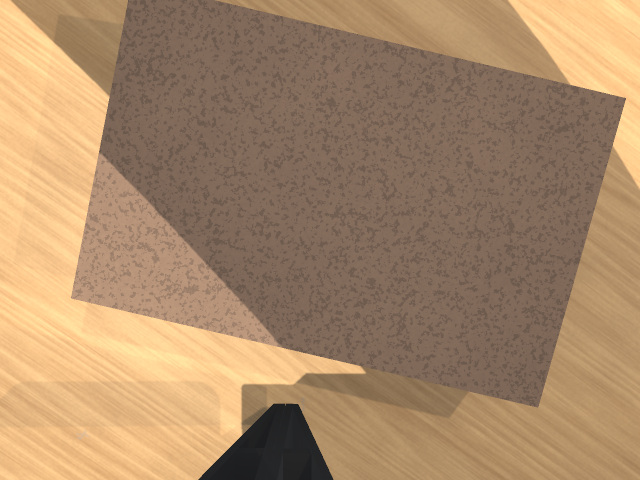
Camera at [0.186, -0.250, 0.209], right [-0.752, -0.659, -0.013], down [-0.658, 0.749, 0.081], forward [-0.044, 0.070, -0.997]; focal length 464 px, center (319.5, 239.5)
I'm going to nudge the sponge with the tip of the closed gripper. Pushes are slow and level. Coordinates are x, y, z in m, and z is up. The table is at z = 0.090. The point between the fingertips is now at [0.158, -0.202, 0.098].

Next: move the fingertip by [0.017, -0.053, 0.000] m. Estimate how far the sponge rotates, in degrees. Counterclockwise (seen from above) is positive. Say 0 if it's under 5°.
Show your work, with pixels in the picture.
The push goes from [285, 423] to [375, 218].
In the picture, it goes mostly up.
The center of mass is at [339, 200].
The push's line passes right of the center of mass.
Pushing up, right of the center of mass, turns it counterclockwise.
Answer: 19

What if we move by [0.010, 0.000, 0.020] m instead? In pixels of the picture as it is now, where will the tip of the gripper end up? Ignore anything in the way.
[242, 441]

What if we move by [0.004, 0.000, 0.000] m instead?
[275, 414]
